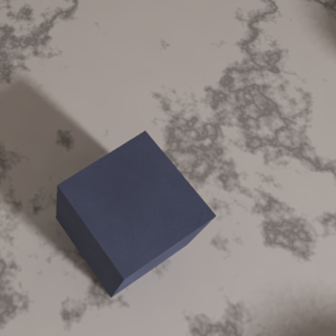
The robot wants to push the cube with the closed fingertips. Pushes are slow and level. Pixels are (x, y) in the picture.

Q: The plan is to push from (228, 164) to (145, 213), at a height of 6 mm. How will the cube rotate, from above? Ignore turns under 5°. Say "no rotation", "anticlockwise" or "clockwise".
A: no rotation

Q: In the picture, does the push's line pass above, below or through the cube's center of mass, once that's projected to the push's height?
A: Through it

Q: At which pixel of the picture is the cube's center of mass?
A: (127, 216)

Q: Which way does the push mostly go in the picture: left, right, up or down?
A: left
